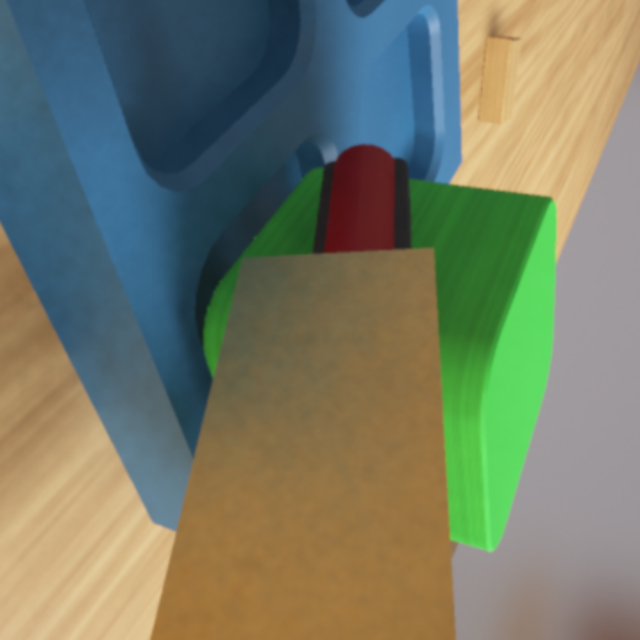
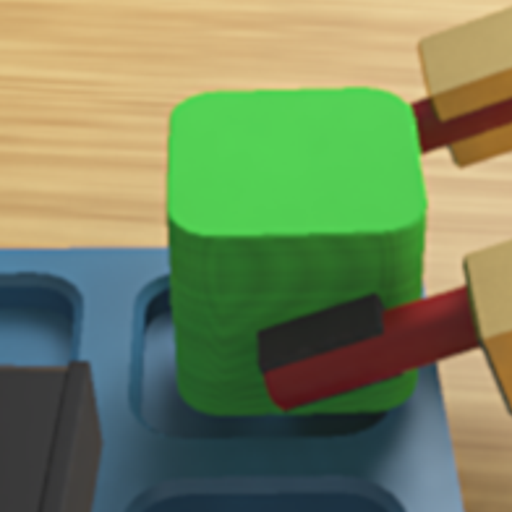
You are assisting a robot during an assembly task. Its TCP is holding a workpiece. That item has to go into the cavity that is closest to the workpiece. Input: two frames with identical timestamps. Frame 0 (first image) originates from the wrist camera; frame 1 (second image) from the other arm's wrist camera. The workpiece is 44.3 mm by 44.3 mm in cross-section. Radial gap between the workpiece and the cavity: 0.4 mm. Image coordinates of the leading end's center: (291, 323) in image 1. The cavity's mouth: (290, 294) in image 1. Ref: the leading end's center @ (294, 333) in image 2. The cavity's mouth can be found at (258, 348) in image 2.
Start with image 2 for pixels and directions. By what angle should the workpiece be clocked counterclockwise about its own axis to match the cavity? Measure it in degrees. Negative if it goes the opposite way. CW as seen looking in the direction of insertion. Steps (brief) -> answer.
Across its leading end, its midline runs from (180, 336) to (407, 330)
Matched to the cavity, that would run from (180, 336) to (407, 330)
So it's rolled about 0°
Final answer: 0

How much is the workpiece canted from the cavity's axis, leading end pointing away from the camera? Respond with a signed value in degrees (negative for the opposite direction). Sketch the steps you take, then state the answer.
Leading end at (294, 333)
30 mm back along its center line: (293, 208)
If it were straight, that would be at (296, 205)
The difference has a component of 2.8 px towards the camera
At about 3.27 px/mm, that's 2.8 / 3.27 = 0.9 mm
Its tail end leans asin(0.9 / 30) = 2° that way, so its leading end points away from the camera
Final answer: +2
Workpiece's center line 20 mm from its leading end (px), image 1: (398, 345)
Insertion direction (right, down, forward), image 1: [-0.92, -0.18, 0.34]
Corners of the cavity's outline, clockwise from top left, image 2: (145, 276), (366, 274), (386, 428), (136, 431)
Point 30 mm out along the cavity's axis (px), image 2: (259, 222)
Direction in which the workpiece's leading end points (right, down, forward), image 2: [0.03, 0.79, 0.62]
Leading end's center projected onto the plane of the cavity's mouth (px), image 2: (293, 348)
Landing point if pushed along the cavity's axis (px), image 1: (272, 318)
